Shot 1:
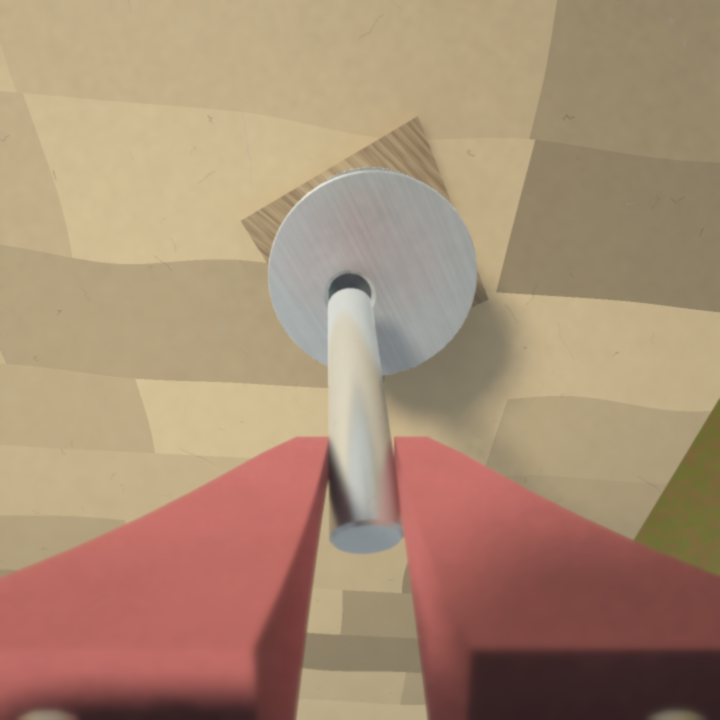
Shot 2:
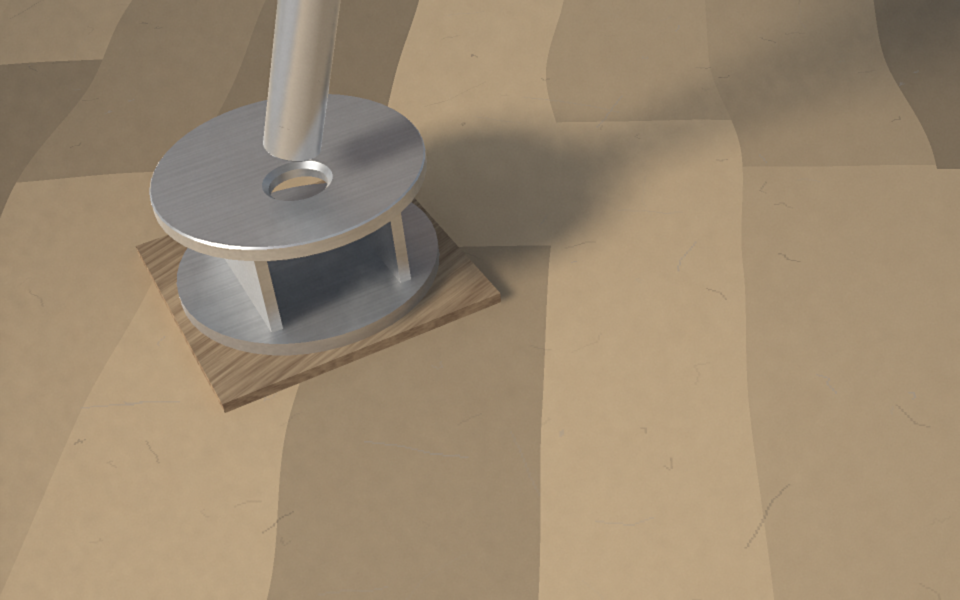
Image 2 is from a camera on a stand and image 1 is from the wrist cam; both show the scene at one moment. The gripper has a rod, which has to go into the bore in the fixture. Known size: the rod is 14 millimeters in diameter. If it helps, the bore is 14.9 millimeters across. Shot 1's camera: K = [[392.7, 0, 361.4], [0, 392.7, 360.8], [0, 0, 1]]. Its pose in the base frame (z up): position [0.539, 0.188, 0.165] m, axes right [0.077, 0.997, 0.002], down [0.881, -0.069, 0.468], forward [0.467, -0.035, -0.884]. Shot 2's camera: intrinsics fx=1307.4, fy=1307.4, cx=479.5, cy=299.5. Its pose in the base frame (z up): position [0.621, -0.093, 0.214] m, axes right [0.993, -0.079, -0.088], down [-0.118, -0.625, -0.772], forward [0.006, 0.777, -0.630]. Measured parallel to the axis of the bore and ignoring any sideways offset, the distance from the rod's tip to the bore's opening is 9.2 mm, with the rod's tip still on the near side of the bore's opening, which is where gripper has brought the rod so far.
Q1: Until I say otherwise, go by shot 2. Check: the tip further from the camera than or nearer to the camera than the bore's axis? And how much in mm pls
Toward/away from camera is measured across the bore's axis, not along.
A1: 0 mm
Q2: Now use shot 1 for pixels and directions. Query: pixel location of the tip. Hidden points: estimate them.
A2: (349, 305)
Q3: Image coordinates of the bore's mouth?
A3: (349, 295)
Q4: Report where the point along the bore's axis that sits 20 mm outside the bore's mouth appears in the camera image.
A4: (348, 317)
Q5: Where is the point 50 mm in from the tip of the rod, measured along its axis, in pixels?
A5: (359, 435)
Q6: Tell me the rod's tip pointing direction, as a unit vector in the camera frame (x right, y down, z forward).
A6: [-0.07, -0.69, 0.72]
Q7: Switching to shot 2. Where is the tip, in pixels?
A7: (291, 148)
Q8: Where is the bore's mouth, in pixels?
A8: (297, 180)
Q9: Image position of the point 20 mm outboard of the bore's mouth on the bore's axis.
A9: (282, 110)
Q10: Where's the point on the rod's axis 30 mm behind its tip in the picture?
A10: (305, 35)
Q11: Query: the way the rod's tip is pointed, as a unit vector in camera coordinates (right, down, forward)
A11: [-0.18, 0.80, 0.57]
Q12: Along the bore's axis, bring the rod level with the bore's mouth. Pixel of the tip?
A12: (298, 179)
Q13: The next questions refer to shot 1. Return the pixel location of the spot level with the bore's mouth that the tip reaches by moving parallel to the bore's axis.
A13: (350, 296)
